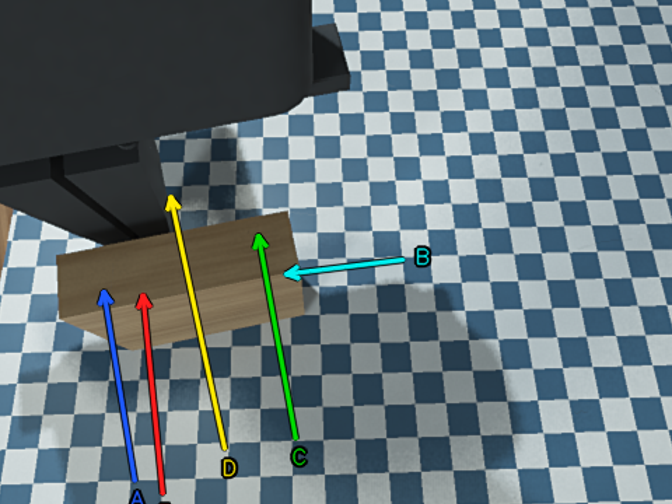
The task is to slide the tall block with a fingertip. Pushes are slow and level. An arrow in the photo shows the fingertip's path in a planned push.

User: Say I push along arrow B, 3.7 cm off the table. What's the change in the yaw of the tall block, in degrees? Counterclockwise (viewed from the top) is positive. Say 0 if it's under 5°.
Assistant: 0
